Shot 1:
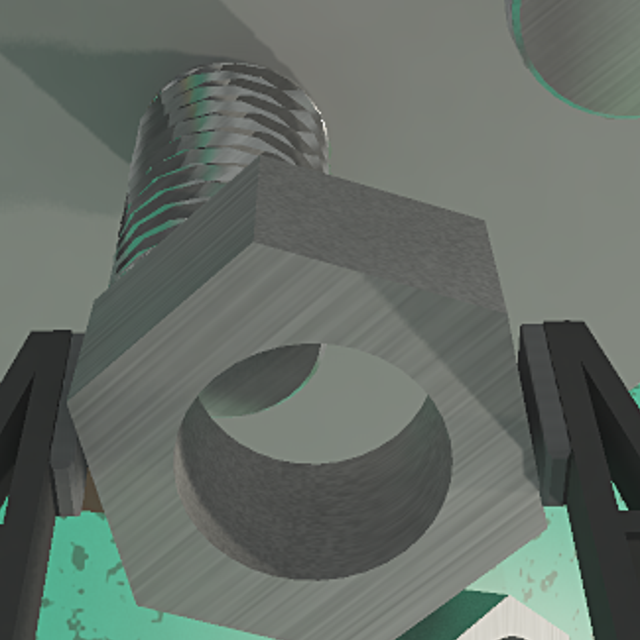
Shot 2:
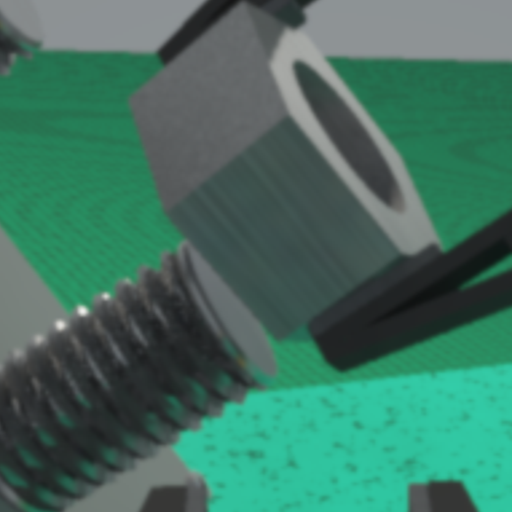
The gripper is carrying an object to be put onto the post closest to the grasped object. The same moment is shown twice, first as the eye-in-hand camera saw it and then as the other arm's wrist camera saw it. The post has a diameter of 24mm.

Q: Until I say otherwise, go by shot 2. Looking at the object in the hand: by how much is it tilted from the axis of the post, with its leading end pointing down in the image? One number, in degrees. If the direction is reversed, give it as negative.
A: 4.5
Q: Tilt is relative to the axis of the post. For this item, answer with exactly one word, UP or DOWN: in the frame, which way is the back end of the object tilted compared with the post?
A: UP
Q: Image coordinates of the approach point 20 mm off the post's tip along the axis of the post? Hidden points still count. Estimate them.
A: [356, 232]
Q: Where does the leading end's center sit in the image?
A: [235, 226]
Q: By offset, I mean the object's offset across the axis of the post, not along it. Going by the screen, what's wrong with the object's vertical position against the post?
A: It's high
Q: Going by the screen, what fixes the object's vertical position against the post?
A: Bring it lower
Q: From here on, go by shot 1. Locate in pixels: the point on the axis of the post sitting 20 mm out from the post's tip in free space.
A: [203, 460]
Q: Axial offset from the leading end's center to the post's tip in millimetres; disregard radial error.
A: 5.7 mm
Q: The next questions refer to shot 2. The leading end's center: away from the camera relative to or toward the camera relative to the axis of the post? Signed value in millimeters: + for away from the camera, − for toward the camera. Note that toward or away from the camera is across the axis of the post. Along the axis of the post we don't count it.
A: 3.5
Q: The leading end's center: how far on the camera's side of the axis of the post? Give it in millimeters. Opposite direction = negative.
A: -3.5
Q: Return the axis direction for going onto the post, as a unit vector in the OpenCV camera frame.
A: [-0.85, 0.49, 0.22]
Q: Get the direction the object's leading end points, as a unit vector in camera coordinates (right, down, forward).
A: [-0.78, 0.51, 0.36]
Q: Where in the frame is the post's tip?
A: [234, 309]
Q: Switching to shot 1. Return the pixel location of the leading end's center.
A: [312, 358]
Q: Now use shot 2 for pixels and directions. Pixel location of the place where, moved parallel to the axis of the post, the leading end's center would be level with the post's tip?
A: [201, 248]
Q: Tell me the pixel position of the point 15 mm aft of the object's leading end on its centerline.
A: [319, 161]
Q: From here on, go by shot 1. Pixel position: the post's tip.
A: [215, 334]
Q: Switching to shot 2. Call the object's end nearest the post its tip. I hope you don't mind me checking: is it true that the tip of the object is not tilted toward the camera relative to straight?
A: Yes
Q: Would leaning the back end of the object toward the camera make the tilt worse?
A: Yes
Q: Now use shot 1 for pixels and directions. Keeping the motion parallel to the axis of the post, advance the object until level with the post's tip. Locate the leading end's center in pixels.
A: [313, 325]
